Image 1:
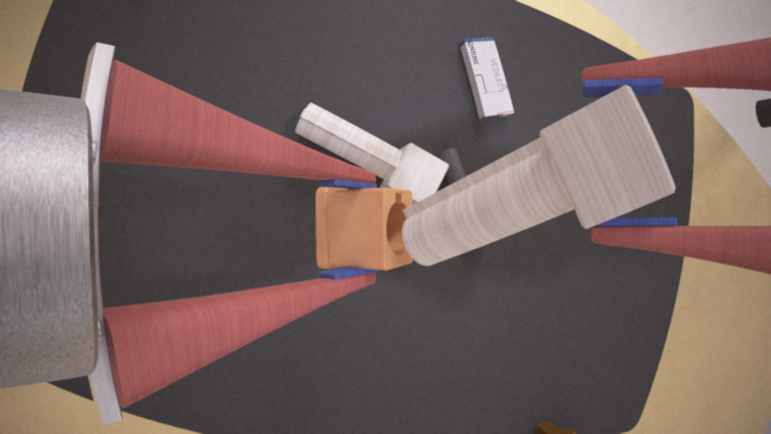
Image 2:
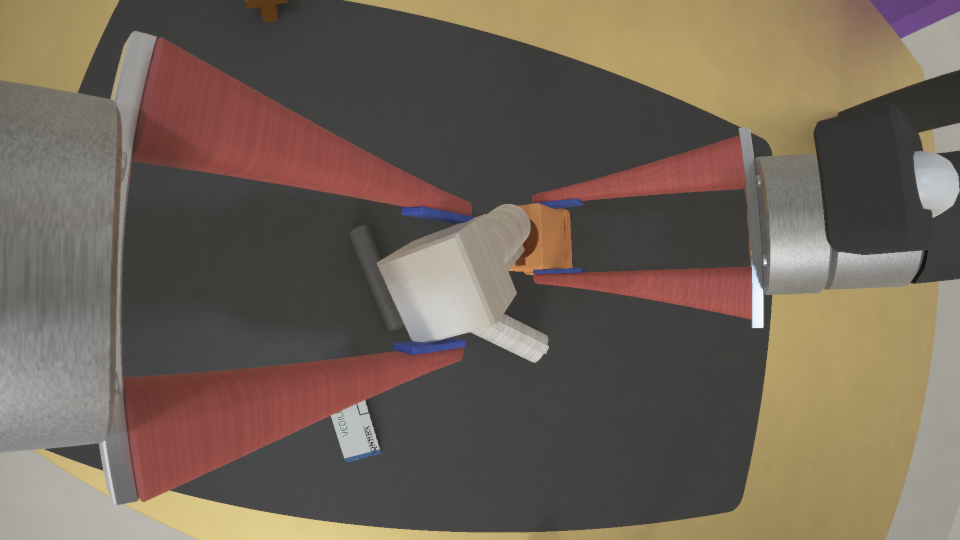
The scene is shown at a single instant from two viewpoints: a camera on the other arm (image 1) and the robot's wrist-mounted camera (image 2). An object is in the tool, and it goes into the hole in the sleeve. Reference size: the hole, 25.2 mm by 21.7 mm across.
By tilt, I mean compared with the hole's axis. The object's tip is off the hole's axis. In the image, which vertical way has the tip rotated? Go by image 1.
Down
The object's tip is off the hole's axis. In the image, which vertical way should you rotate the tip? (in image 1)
Up
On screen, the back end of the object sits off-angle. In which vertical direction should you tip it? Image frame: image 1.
Down
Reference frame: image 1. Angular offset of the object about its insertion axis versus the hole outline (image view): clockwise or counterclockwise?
counterclockwise
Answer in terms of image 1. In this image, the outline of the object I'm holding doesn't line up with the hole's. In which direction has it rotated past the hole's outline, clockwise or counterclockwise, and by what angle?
Counterclockwise, 12°.
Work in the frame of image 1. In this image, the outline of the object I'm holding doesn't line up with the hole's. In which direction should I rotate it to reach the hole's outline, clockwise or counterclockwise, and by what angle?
Clockwise, 12°.
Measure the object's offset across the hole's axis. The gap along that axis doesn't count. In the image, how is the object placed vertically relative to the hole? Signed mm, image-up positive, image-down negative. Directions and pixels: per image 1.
-4.8 mm
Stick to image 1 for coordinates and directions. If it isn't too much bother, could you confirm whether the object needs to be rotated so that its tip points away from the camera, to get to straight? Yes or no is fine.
No
